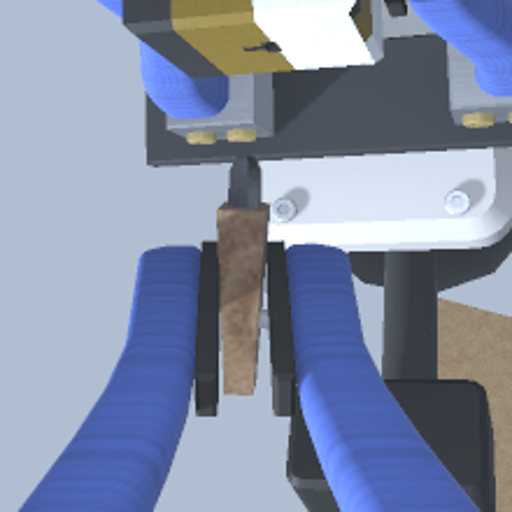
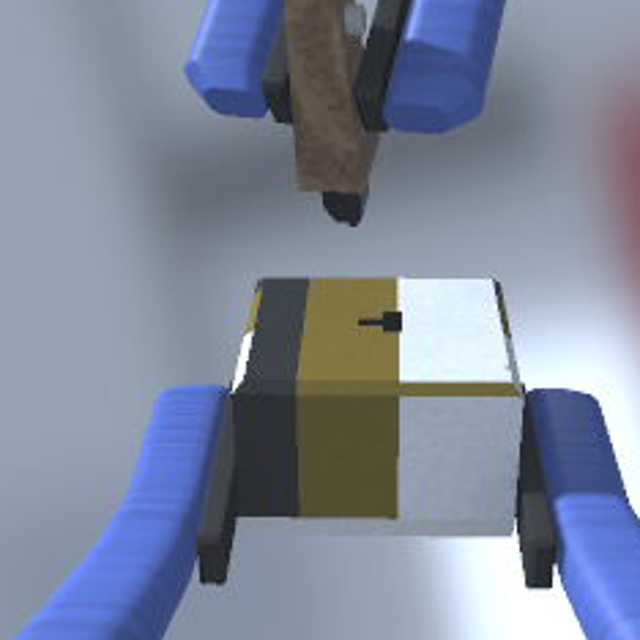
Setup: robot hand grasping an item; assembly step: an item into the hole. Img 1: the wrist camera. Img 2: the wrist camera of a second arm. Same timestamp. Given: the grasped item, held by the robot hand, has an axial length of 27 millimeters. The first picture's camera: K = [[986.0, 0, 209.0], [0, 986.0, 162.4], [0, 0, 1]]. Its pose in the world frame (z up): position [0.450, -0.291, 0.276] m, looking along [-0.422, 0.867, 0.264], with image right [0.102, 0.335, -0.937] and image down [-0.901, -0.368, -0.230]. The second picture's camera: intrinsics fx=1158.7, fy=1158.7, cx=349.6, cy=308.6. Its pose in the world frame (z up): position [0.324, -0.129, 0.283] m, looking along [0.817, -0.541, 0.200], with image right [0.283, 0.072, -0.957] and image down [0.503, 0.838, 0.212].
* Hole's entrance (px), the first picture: [261, 48]
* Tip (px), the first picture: [245, 156]
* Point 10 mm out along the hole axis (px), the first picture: [263, 134]
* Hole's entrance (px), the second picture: [380, 322]
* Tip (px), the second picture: [347, 220]
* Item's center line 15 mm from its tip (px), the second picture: [327, 66]
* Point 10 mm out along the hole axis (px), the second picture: [381, 224]
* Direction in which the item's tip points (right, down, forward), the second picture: [0.10, 0.77, 0.63]
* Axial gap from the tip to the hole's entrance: 0.012 m
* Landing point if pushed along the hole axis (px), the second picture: [347, 338]
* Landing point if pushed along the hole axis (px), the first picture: [244, 57]

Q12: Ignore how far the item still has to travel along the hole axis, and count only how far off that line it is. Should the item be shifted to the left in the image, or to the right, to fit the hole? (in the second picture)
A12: It should be shifted to the right.

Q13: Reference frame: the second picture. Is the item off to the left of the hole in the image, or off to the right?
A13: It's off to the left.

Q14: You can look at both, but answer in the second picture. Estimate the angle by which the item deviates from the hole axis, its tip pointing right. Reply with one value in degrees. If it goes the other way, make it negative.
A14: 5.6

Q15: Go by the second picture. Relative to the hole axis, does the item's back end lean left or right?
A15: Left

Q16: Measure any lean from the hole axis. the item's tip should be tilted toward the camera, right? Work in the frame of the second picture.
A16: yes

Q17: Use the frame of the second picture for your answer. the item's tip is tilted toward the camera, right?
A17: no

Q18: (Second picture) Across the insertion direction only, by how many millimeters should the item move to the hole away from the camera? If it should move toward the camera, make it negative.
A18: +3 mm

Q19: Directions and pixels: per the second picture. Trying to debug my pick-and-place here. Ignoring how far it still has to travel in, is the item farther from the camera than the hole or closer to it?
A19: Closer

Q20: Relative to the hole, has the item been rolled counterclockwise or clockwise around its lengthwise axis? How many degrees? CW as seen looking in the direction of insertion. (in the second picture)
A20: Unclear from this view: somewhere between 18.0° clockwise and 13.0° counterclockwise. I'd look again from closer, or from another side.

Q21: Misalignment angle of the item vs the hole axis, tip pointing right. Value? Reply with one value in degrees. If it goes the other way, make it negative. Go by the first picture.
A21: 2.2
